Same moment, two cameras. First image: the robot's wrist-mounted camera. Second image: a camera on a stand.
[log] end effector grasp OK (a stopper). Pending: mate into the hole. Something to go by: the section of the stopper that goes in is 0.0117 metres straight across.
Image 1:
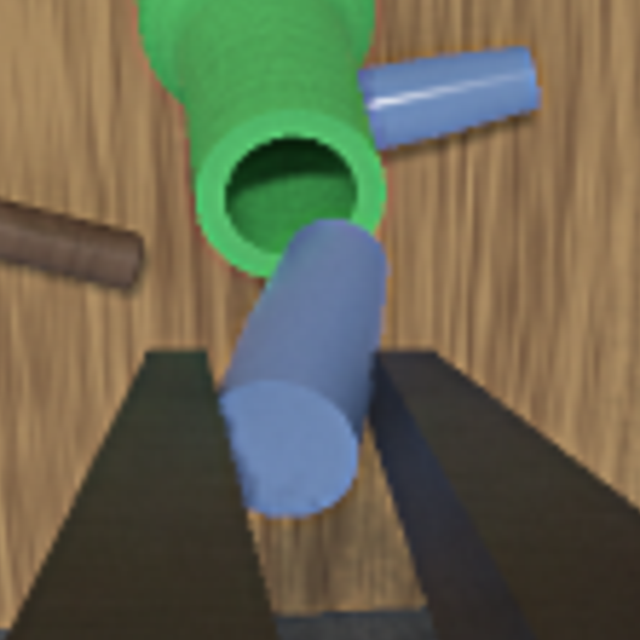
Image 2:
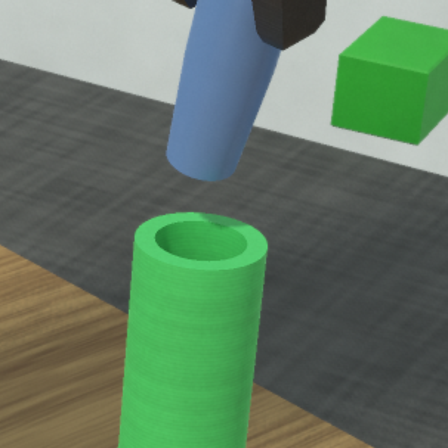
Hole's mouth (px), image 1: (290, 196)
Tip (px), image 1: (336, 265)
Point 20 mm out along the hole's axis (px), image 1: (310, 304)
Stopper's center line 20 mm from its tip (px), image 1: (301, 378)
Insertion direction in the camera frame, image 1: [-0.01, -0.48, 0.88]
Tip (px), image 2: (201, 159)
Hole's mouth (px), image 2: (201, 240)
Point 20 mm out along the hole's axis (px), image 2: (214, 100)
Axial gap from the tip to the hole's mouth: 10 mm
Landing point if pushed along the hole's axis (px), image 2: (194, 228)
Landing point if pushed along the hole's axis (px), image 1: (324, 213)

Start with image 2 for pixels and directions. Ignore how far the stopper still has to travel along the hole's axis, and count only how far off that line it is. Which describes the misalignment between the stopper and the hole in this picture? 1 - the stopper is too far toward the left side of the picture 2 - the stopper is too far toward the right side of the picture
1

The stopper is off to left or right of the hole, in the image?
Left

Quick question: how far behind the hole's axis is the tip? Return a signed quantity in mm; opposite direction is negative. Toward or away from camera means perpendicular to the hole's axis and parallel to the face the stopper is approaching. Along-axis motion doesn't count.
4

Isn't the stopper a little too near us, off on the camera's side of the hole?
No

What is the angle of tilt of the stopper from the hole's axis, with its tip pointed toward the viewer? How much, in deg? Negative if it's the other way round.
-10.6

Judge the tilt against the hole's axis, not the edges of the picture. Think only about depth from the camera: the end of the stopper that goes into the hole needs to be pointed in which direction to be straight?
Toward the camera

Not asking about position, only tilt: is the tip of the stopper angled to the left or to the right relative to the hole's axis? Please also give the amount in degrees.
9.2° left

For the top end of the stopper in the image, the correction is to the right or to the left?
left
